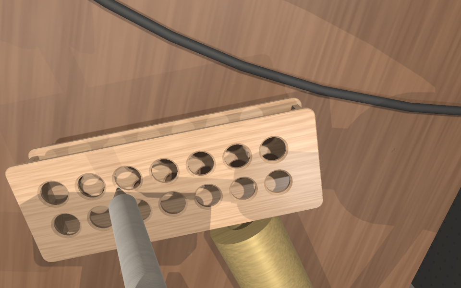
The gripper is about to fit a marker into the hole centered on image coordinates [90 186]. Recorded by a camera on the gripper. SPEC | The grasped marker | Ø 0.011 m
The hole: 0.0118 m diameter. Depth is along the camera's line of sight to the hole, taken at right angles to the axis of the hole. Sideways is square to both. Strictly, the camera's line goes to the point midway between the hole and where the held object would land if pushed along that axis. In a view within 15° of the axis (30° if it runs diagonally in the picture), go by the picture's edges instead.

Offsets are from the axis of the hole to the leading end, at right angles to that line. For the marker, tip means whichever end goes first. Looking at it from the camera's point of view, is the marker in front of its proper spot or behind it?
front
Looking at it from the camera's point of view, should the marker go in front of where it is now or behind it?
behind
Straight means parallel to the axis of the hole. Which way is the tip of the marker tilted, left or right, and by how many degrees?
Left, 18 degrees
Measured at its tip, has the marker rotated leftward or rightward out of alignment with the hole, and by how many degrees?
Leftward, 18°
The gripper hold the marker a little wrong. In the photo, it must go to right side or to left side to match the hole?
Left side
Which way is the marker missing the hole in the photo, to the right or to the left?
It's missing it to the right.
